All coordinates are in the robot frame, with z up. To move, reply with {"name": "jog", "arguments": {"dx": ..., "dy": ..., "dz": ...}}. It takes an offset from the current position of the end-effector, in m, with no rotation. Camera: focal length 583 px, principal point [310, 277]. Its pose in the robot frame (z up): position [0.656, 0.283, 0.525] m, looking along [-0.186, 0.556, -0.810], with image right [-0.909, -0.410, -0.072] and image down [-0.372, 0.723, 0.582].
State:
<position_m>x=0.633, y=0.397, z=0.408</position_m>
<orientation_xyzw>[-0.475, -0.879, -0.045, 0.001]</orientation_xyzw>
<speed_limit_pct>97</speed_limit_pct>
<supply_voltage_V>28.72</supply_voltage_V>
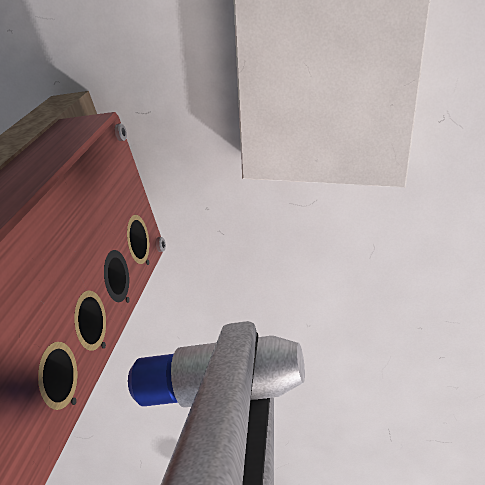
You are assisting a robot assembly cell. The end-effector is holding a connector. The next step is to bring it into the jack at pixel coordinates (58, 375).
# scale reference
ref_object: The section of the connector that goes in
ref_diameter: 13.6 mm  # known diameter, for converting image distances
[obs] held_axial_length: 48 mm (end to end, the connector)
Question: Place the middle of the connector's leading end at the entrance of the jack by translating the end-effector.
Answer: {"name": "jog", "arguments": {"dx": 0.019, "dy": -0.003, "dz": 0.009}}
